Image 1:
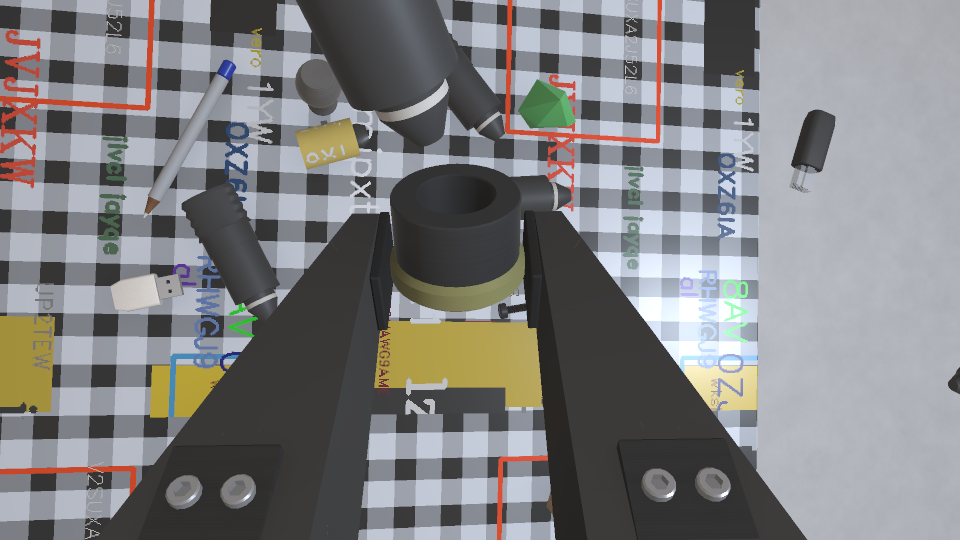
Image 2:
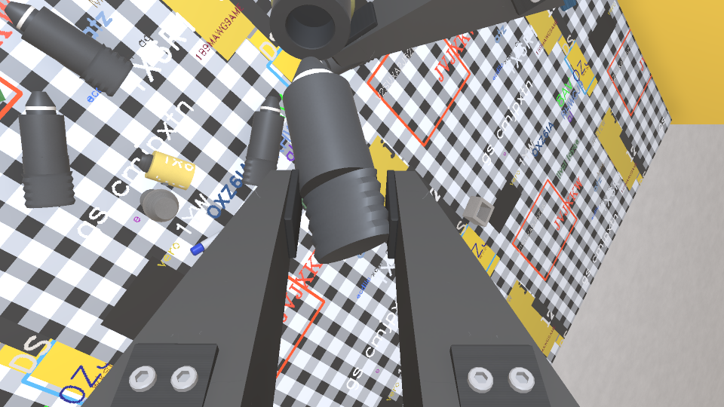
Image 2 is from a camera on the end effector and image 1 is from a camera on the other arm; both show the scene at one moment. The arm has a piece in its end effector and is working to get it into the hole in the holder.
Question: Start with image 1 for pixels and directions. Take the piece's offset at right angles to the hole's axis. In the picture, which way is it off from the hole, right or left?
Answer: left
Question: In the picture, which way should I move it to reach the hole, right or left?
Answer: right
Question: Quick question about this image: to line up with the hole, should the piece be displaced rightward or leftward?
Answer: It should be displaced rightward.
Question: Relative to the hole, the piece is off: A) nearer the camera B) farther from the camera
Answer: B
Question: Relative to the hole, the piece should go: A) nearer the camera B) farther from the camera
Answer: A
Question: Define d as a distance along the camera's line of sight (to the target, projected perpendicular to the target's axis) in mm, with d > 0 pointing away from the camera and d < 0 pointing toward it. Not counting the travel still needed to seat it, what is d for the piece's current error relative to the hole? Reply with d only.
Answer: 4.4
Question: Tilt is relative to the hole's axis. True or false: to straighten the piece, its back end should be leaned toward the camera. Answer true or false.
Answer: false
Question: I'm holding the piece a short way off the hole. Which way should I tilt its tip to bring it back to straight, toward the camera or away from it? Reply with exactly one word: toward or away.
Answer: toward
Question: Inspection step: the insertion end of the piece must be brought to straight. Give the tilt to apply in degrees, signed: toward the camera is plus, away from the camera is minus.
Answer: 2°
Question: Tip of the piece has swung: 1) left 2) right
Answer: 2
